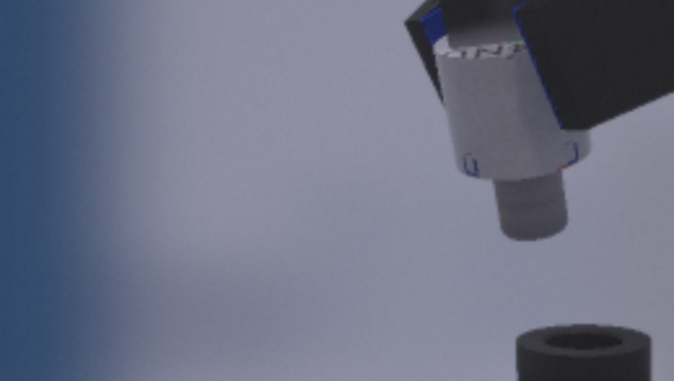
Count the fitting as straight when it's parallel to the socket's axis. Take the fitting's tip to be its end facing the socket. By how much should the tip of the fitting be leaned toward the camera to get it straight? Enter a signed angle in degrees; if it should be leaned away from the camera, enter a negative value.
17°

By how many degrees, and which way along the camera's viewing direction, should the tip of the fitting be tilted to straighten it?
17° toward the camera

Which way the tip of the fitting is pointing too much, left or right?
It points too much to the right.

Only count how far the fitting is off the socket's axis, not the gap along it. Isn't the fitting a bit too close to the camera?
No

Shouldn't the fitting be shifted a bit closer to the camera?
Yes

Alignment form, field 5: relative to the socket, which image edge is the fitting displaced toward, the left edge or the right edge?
Left edge

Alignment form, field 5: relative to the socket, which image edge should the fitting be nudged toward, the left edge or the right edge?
Right edge

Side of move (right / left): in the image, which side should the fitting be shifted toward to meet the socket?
Right
